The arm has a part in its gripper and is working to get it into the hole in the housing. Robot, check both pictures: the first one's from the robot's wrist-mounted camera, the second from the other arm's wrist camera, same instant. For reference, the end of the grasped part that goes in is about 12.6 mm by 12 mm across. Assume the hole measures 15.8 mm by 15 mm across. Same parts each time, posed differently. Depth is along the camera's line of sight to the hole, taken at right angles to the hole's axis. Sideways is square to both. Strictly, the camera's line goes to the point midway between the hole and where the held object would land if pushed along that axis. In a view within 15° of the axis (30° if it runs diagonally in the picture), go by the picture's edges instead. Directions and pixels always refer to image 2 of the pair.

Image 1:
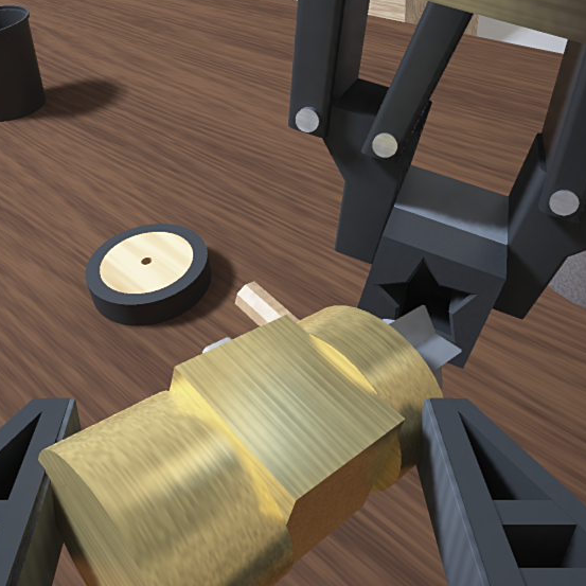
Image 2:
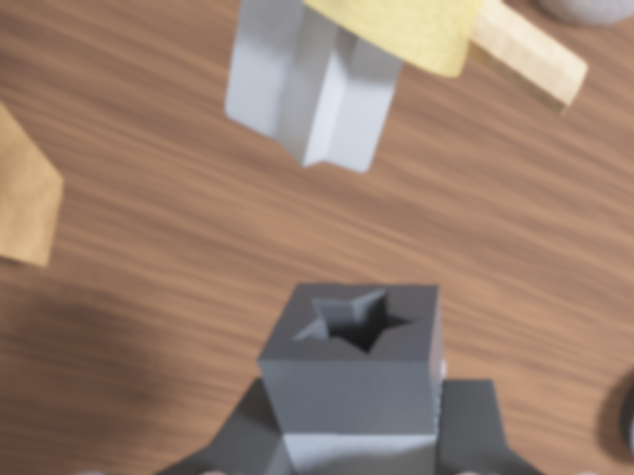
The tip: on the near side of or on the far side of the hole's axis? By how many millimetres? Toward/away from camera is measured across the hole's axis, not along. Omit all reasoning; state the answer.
9 mm to the near side
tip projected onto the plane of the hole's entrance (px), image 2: (345, 354)

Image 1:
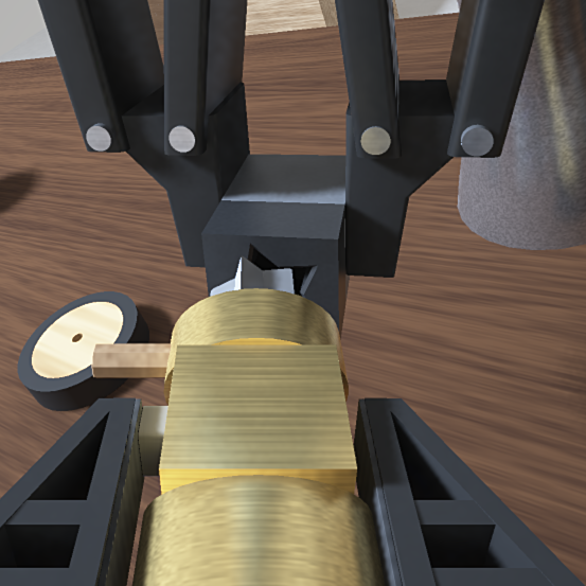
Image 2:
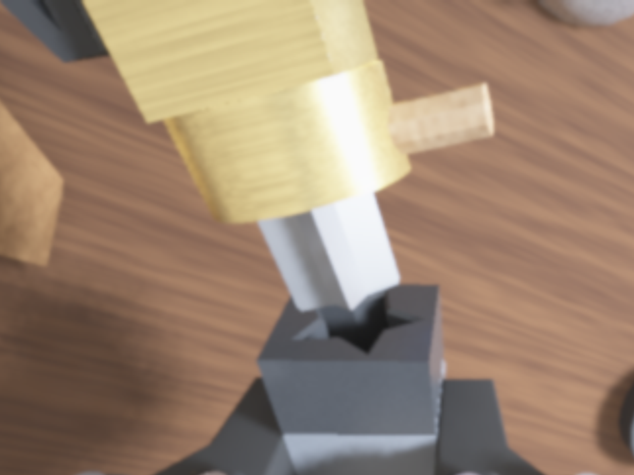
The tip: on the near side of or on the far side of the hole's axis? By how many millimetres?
5 mm to the near side
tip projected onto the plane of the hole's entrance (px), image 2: (358, 337)

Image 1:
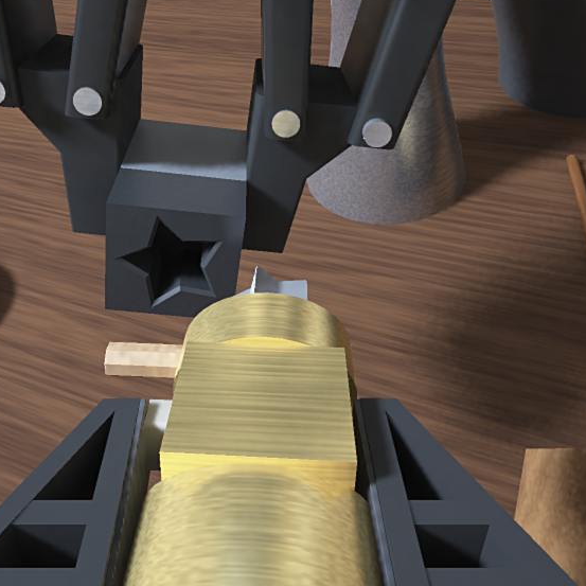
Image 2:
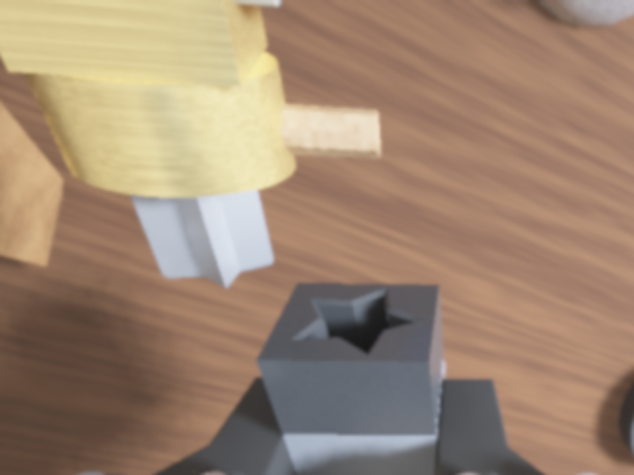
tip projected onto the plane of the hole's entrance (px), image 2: (240, 321)

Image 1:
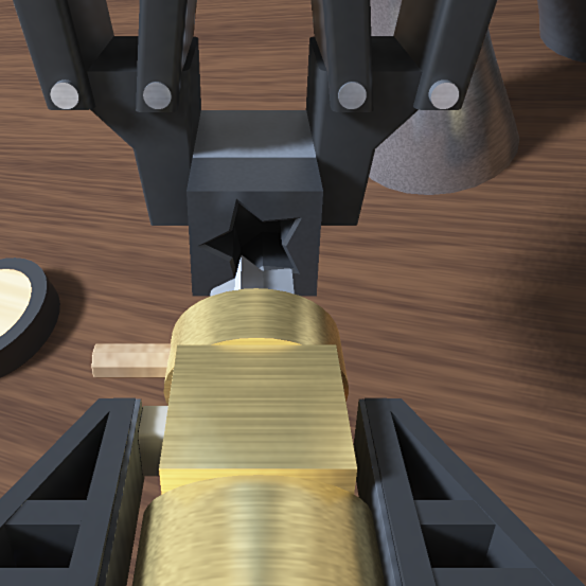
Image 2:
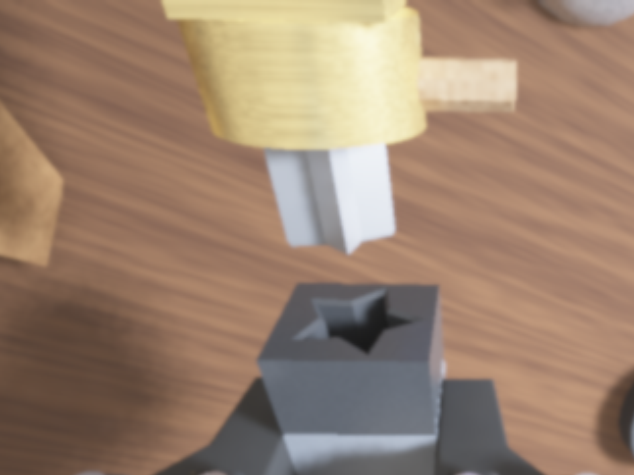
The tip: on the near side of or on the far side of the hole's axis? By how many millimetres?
0 mm
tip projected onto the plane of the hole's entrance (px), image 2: (357, 318)

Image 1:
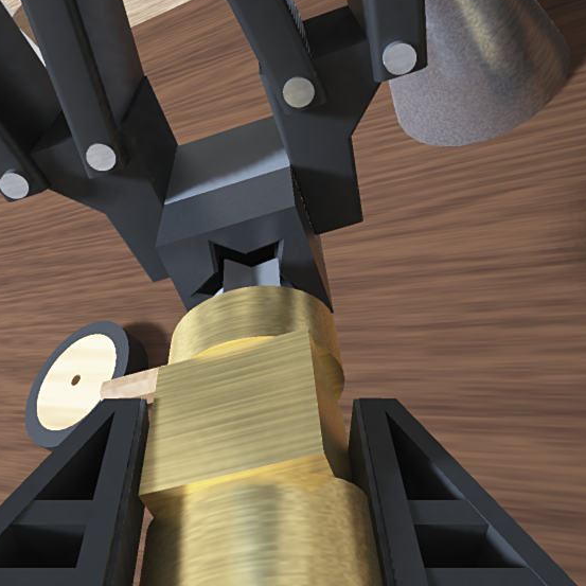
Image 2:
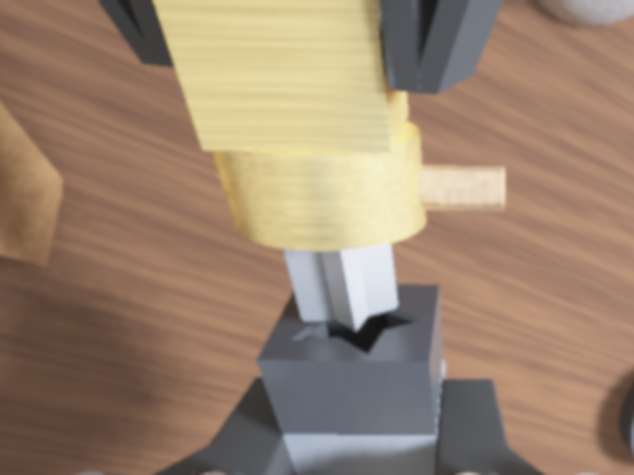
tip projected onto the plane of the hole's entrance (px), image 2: (351, 318)

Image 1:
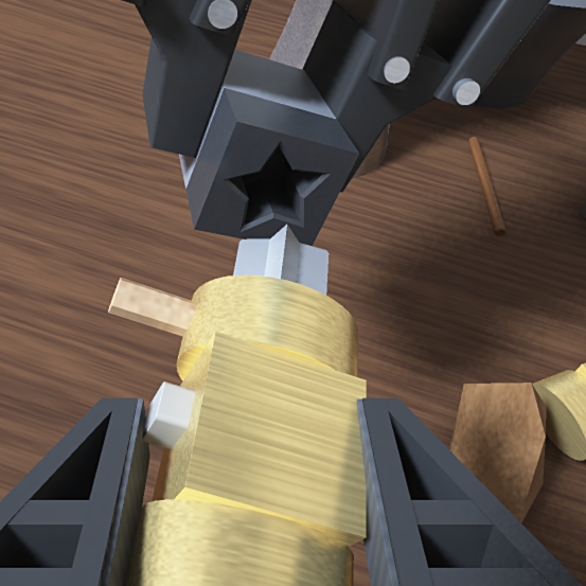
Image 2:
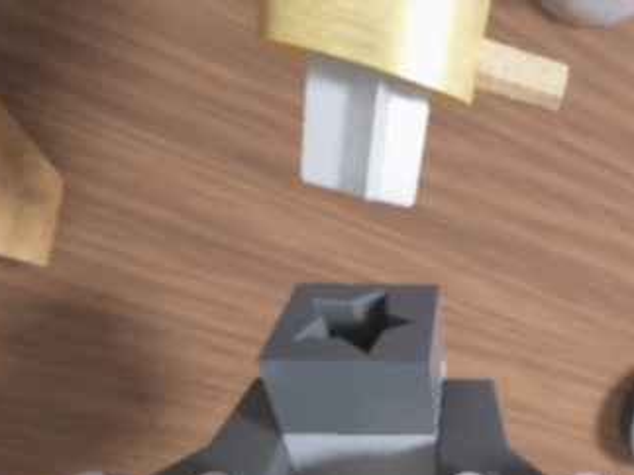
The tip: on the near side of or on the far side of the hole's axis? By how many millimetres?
0 mm
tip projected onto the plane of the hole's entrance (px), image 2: (376, 315)
